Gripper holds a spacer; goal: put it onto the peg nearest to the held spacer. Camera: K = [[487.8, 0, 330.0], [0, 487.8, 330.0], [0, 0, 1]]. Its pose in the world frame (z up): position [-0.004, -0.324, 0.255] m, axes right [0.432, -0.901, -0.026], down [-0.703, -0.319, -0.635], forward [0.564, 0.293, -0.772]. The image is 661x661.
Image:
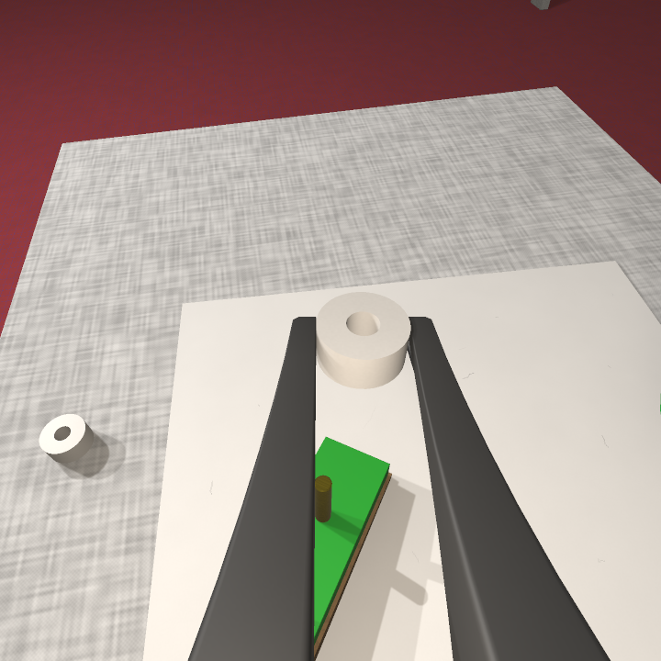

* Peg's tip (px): (323, 483)
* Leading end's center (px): (360, 354)
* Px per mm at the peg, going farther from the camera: 2.3
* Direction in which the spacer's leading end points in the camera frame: [-0.01, 0.69, 0.72]
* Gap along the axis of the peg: 89.1 mm
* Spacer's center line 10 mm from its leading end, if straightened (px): (362, 327)
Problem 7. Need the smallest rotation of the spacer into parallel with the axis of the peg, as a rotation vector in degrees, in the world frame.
[0, 0, 0]
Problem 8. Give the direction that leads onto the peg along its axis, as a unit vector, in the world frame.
[-0.09, 0.00, -1.00]
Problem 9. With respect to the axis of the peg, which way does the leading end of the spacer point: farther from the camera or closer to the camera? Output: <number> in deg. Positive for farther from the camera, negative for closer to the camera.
0
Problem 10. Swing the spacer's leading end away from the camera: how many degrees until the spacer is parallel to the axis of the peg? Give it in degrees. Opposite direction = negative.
0
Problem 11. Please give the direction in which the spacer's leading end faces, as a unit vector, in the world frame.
[-0.08, 0.00, -1.00]
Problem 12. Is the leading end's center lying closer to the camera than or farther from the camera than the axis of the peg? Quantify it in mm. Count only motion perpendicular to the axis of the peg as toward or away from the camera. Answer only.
Closer, 7.5 mm
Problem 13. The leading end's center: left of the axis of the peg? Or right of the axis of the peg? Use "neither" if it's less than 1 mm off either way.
Right
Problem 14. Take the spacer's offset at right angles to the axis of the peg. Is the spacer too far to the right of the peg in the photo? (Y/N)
Y
